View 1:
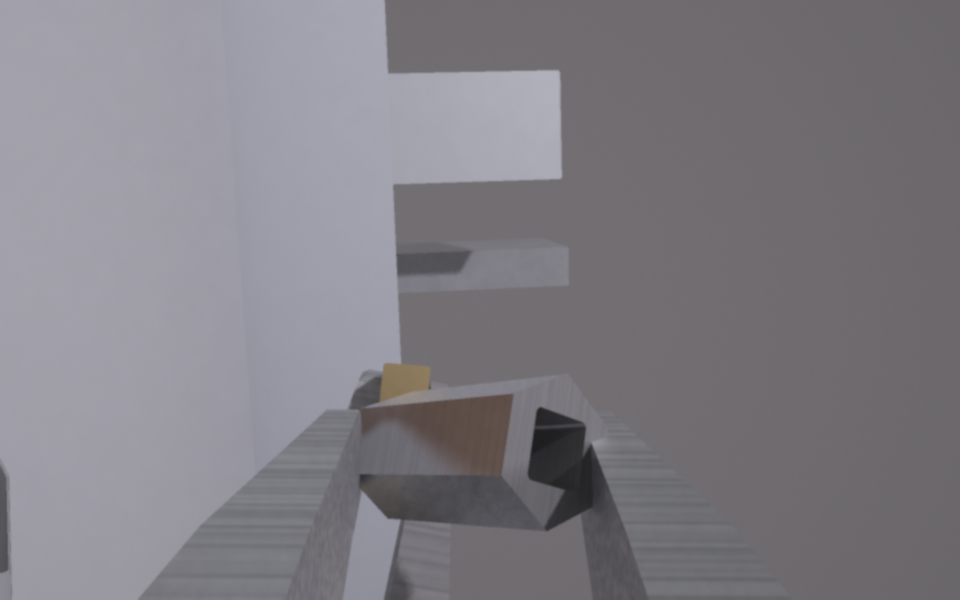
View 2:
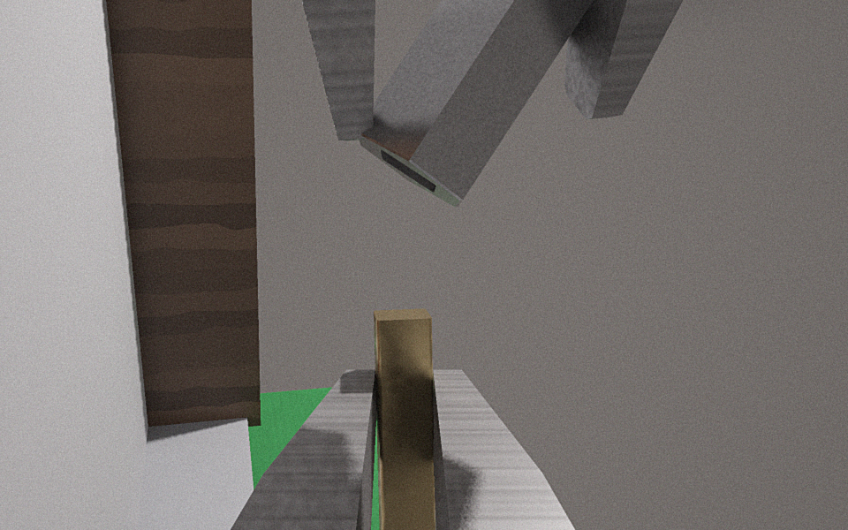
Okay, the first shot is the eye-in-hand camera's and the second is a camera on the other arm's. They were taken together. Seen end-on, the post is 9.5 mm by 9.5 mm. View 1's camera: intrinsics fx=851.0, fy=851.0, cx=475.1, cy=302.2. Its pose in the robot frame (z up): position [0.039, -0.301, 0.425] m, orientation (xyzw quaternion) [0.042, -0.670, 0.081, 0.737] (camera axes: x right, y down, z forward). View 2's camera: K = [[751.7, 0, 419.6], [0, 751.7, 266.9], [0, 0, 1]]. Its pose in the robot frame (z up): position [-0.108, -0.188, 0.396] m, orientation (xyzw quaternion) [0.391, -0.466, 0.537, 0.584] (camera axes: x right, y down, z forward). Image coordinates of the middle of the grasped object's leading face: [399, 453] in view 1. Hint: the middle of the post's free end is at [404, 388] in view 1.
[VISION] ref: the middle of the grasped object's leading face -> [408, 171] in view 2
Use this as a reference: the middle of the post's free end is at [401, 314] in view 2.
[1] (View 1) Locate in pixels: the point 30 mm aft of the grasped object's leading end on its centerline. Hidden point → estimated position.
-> [519, 451]
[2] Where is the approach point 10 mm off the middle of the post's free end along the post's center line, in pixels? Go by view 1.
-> [404, 384]
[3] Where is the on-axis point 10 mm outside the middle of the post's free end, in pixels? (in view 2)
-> [400, 257]
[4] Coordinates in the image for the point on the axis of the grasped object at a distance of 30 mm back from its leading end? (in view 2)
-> [513, 10]
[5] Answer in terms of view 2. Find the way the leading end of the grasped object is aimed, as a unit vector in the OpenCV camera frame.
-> [-0.55, 0.84, -0.02]
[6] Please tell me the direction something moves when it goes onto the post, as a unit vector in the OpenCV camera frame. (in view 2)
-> [0.02, 0.99, 0.13]
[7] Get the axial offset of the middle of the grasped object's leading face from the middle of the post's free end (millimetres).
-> 25 mm
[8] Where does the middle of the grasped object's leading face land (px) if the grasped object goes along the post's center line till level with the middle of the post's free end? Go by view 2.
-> [411, 329]
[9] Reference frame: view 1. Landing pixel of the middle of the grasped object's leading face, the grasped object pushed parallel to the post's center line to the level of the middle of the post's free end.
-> [399, 453]
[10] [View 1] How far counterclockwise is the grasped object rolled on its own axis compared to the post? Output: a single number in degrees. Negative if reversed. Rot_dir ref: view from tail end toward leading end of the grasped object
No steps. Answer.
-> -7.7
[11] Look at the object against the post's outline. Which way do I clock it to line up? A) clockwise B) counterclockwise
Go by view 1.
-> B
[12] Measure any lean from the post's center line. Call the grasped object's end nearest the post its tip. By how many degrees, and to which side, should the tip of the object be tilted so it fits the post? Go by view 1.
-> 35.1° to the right
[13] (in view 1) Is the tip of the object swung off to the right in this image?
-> No.
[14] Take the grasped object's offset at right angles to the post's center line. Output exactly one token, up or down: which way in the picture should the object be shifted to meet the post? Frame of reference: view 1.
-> up
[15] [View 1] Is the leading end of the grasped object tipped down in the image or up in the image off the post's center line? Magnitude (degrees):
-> Down, 0.7°
